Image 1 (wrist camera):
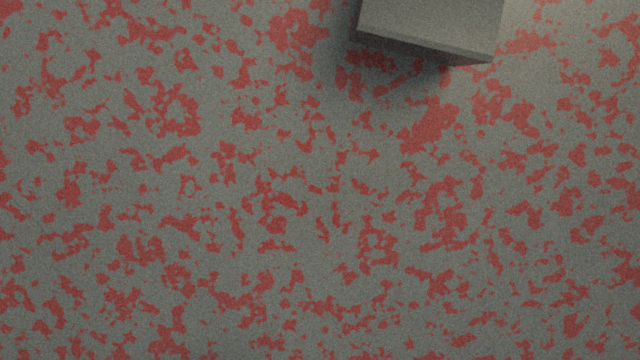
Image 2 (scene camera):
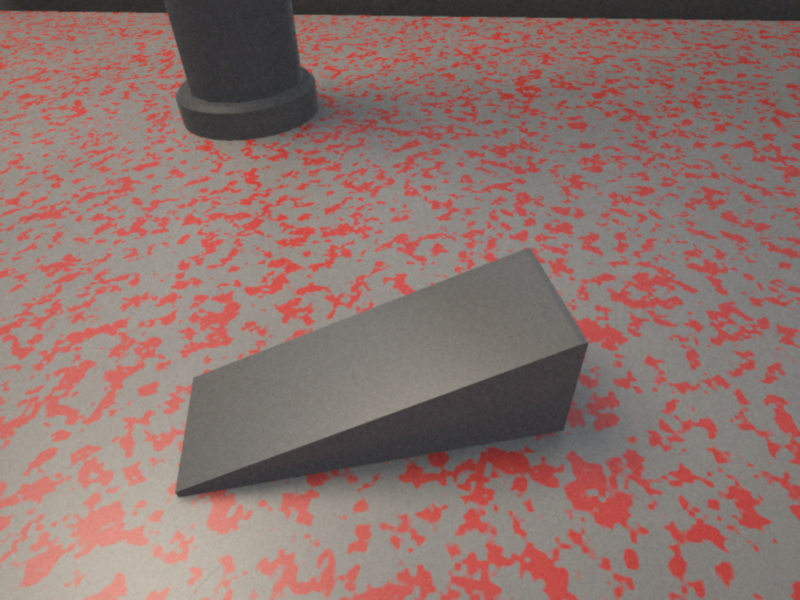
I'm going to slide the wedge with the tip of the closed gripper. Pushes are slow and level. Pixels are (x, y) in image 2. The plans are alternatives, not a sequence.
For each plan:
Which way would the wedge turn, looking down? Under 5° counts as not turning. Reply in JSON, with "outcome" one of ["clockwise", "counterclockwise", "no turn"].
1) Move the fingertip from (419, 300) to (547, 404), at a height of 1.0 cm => {"outcome": "clockwise"}
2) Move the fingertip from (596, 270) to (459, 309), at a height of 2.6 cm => {"outcome": "counterclockwise"}
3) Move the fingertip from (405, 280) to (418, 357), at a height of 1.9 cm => {"outcome": "no turn"}
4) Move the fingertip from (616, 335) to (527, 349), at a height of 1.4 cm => {"outcome": "no turn"}
